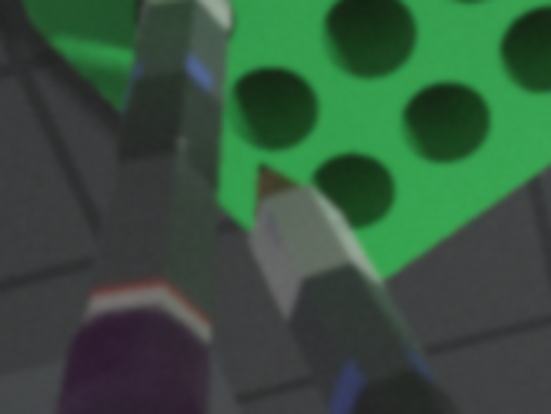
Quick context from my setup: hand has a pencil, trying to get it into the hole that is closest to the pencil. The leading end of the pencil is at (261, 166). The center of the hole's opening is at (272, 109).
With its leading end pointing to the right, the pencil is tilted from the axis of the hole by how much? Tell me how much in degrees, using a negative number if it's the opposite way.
-14

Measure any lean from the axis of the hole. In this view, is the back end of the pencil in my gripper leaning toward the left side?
No
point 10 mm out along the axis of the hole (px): (272, 153)
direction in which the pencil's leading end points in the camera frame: [-0.35, -0.56, 0.75]
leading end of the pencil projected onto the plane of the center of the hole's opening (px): (261, 141)

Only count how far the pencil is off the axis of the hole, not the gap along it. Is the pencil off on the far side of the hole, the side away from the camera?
Yes

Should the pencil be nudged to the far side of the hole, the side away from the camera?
No
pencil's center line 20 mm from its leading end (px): (312, 260)
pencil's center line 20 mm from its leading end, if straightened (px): (260, 268)

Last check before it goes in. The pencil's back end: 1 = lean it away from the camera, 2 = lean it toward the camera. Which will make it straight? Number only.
1
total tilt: 14 deg
